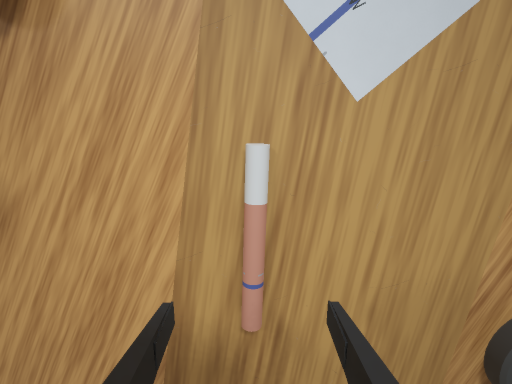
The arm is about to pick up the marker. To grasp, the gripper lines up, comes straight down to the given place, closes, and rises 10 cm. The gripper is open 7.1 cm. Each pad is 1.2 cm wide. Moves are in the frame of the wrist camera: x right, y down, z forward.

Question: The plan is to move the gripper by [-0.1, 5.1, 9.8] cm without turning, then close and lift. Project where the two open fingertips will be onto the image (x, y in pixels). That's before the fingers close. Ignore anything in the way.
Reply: [206, 328] and [296, 327]

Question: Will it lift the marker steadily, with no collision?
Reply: Yes.
